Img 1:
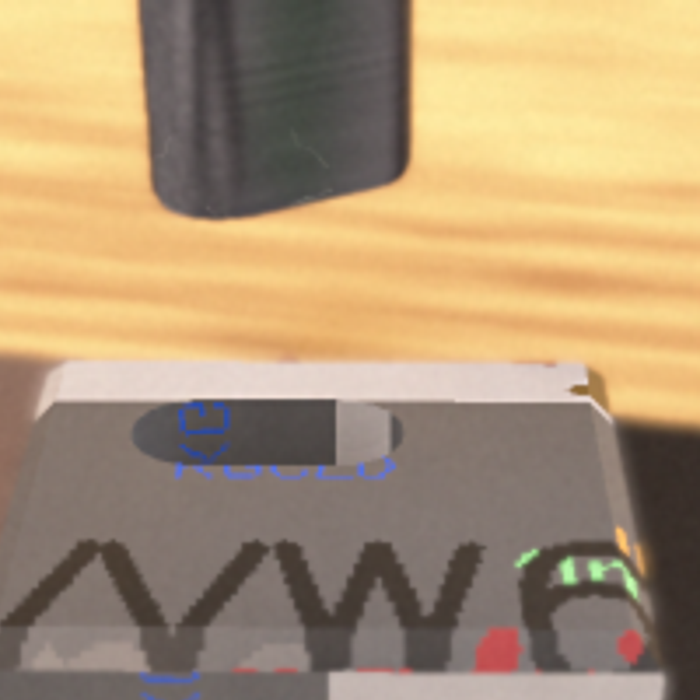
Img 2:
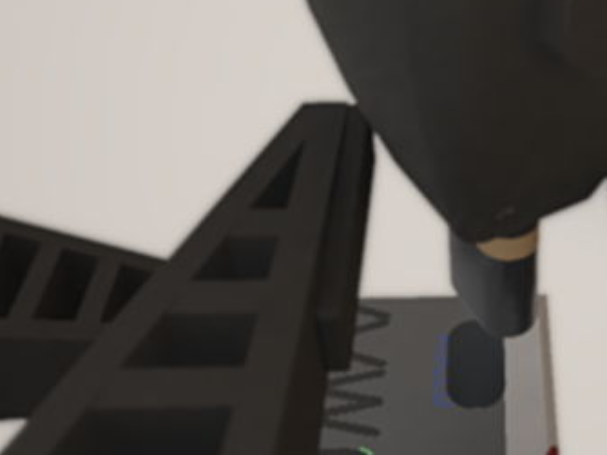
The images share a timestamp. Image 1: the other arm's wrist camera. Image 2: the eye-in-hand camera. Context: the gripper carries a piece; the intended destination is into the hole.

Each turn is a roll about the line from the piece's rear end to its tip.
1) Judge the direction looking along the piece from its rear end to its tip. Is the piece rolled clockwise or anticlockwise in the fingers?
Anticlockwise

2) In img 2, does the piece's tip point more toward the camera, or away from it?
Away

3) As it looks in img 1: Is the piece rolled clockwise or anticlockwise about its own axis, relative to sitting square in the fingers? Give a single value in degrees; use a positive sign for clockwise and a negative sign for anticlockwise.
-30
